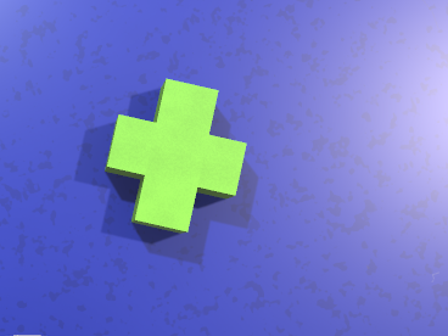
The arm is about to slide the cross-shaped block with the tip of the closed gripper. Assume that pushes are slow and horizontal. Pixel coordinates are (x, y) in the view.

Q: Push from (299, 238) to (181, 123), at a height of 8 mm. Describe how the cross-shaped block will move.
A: It slides, and turns counterclockwise by about 40° (seen from above).
